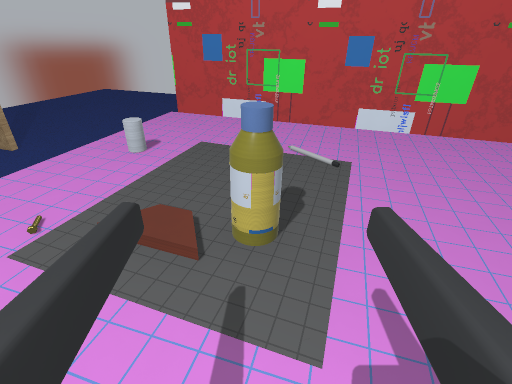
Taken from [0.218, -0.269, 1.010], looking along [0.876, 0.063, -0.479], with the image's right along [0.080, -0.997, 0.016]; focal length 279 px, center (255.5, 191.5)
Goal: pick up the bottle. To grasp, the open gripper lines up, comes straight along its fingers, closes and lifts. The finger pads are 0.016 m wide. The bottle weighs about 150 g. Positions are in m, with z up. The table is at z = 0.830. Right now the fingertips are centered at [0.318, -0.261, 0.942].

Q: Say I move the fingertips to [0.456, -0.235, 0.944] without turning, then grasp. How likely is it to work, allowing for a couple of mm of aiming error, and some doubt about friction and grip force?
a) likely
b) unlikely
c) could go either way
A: c
